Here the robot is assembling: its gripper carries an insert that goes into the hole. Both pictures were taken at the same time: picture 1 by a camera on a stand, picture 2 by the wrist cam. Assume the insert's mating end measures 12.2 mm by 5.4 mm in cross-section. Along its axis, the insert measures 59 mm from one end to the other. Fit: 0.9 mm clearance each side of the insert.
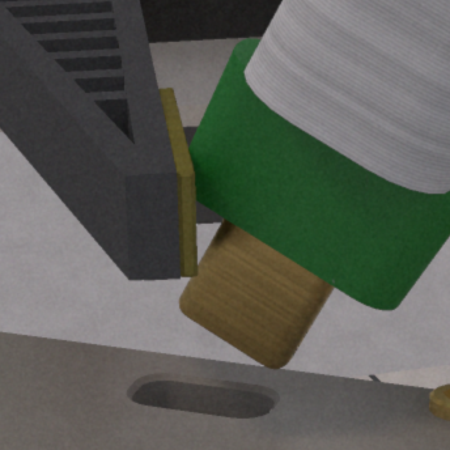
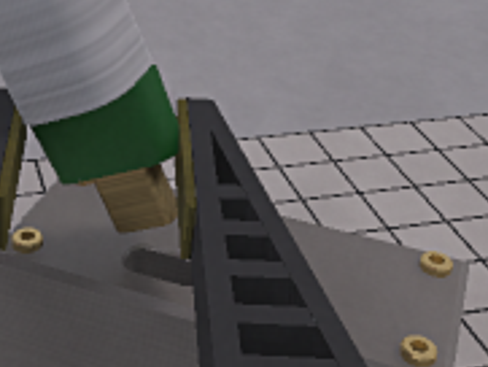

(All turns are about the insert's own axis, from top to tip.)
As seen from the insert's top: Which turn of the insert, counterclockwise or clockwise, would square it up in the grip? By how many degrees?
26° counterclockwise
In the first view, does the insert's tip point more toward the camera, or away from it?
away
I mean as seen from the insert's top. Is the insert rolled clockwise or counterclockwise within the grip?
clockwise
